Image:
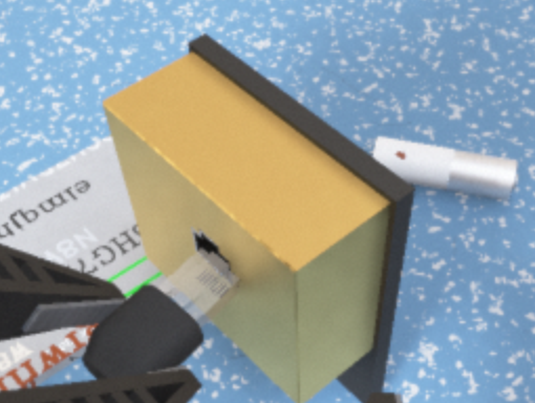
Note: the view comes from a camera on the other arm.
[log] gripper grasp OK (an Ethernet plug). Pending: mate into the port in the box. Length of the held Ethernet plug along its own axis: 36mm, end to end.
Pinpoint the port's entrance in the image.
(212, 256)

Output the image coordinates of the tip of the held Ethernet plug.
(220, 270)

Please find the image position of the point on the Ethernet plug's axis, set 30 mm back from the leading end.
(125, 358)

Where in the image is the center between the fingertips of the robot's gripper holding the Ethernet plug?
(149, 343)

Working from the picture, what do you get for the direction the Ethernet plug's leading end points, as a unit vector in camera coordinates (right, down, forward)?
[0.62, -0.66, 0.41]

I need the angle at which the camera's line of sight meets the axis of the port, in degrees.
71°

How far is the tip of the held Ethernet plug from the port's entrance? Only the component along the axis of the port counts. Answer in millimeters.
1.1 mm

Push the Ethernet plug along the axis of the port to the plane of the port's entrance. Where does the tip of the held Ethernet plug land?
(224, 267)

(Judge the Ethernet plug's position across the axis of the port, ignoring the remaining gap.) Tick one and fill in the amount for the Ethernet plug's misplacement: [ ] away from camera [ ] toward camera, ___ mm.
Toward camera, 2.3 mm

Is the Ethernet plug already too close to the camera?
Yes

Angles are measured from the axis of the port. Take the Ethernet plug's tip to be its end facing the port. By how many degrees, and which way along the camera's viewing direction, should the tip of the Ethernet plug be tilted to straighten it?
5° toward the camera

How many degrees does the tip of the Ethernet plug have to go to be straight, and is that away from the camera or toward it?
5°, toward the camera

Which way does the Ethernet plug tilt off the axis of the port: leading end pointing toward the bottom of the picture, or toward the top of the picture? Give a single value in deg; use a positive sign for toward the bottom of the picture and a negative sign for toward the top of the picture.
-8

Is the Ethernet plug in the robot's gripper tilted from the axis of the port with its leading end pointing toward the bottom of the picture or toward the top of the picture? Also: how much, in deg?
Up, 8°

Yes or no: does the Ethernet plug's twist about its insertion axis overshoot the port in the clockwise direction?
Yes
